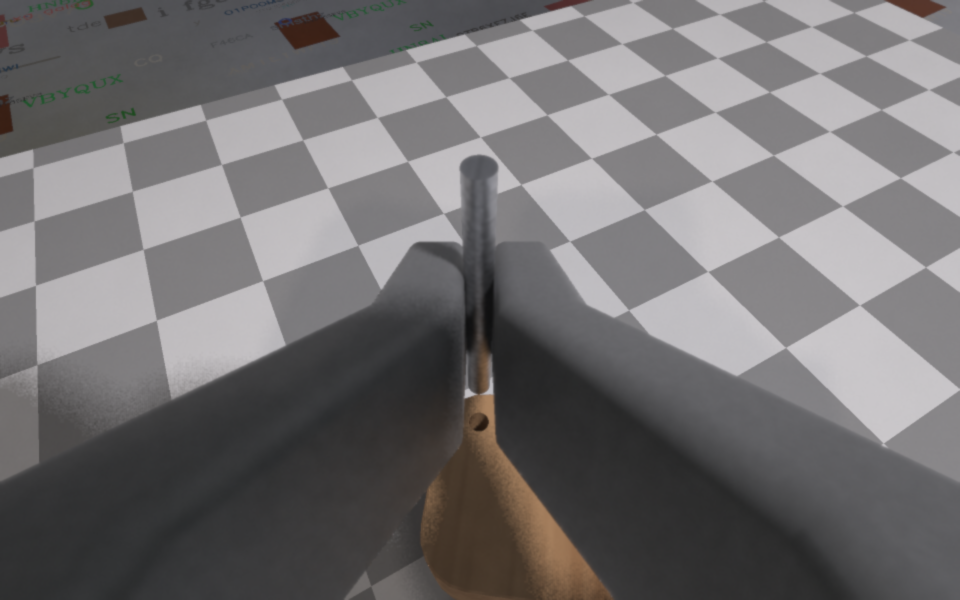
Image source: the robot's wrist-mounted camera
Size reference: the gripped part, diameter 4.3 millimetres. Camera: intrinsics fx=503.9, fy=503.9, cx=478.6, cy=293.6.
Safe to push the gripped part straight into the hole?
Yes. It's lined up and straight, so push it straight in.
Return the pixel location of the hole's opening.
(479, 422)
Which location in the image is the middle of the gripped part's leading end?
(479, 384)
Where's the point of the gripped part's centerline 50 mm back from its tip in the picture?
(479, 189)
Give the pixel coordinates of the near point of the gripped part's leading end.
(479, 394)
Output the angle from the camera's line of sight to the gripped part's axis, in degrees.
27°
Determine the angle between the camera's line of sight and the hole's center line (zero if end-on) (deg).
22°
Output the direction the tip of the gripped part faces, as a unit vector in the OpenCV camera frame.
[0.00, 0.60, 0.80]
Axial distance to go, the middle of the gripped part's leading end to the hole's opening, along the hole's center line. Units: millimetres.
19 mm
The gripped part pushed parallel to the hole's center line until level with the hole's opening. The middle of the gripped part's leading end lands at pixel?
(479, 421)
